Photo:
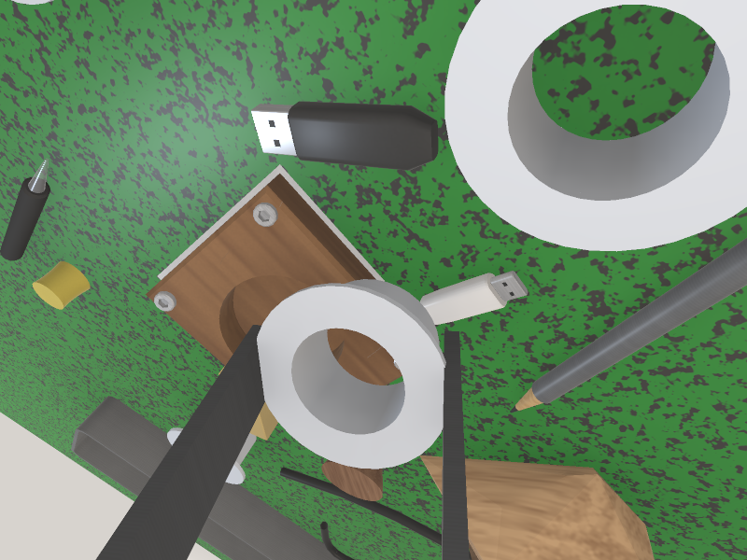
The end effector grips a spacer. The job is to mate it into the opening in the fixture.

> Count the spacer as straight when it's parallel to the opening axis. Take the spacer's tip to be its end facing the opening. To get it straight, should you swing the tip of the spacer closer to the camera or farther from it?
closer
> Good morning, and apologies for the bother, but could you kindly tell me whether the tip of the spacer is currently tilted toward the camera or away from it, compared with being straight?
Away
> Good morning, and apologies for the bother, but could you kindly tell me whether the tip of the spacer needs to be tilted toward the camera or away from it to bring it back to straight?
Toward
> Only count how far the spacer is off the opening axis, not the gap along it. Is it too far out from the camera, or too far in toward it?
Too far in toward the camera, 13.8 mm.
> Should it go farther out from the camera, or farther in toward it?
Farther out from the camera, 13.8 mm.
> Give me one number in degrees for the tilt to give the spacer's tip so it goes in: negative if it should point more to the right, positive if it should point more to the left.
+12°
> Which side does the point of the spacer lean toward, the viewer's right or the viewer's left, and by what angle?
The viewer's right, 12°
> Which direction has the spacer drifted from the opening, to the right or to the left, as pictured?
It has drifted to the right.
